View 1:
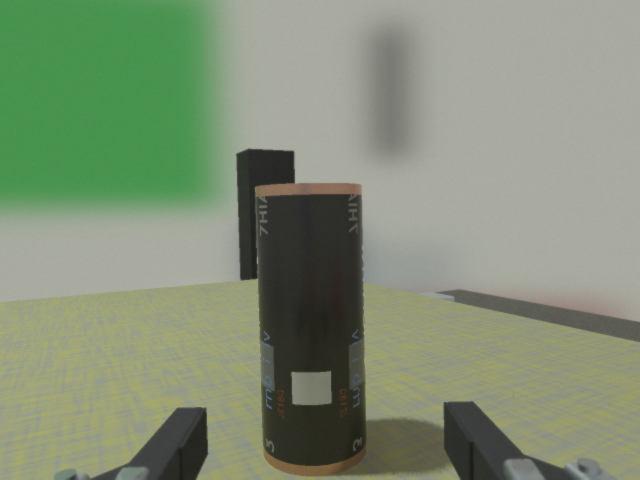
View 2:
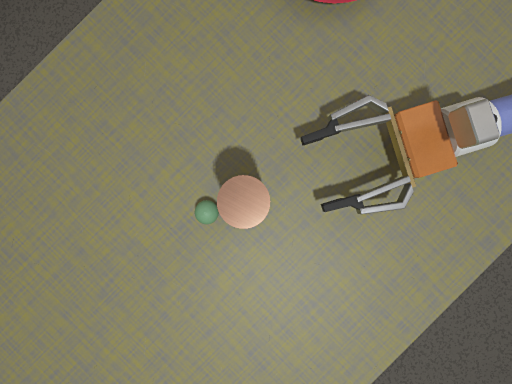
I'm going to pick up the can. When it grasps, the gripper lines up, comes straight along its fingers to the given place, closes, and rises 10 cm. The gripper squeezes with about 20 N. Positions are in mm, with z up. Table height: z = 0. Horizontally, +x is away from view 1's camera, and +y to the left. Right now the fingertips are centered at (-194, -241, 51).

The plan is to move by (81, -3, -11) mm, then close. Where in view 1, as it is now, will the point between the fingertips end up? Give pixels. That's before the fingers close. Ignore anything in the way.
(329, 375)

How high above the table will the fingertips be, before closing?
40 mm

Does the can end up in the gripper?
Yes

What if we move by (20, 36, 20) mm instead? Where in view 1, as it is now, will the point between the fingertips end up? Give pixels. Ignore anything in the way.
(225, 350)

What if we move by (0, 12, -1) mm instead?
(288, 431)

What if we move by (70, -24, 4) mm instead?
(375, 351)
